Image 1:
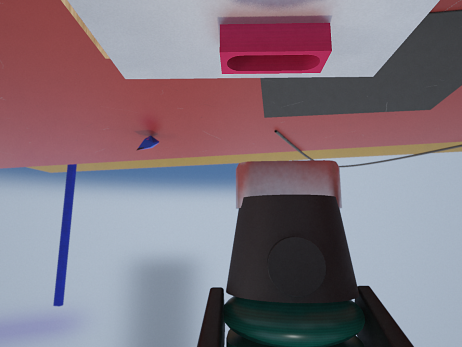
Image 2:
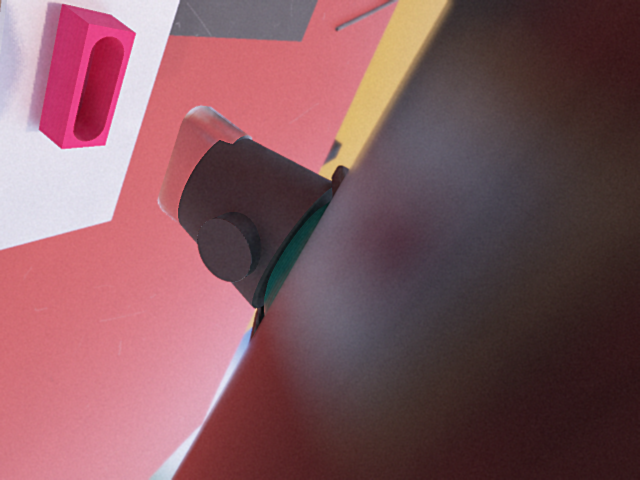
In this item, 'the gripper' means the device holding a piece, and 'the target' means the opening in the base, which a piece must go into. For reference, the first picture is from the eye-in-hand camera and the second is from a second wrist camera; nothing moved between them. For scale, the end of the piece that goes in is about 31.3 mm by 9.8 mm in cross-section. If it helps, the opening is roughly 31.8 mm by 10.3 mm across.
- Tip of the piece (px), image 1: [286, 163]
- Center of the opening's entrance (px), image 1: [273, 63]
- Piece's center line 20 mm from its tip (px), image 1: [288, 230]
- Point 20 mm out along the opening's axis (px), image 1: [274, 118]
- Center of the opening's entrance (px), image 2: [98, 92]
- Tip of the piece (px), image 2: [182, 159]
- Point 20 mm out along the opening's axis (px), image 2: [148, 132]
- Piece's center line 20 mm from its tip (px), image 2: [242, 206]
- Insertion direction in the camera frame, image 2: [-0.77, -0.60, 0.19]
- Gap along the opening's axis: 36.3 mm
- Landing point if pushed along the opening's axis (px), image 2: [85, 82]
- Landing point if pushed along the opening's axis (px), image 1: [283, 55]
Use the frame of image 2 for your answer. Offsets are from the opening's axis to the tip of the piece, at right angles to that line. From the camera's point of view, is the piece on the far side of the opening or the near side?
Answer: The near side
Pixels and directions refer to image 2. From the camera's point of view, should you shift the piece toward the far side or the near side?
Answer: The far side
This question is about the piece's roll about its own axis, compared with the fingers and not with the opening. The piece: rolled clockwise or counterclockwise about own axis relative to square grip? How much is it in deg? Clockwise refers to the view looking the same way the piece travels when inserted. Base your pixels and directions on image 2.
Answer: 3° counterclockwise
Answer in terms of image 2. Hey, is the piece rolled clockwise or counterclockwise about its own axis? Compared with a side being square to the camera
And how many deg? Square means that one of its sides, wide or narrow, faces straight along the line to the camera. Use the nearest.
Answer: 34° counterclockwise
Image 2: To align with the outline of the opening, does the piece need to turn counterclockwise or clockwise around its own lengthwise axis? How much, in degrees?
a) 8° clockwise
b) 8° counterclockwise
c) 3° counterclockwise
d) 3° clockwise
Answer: d
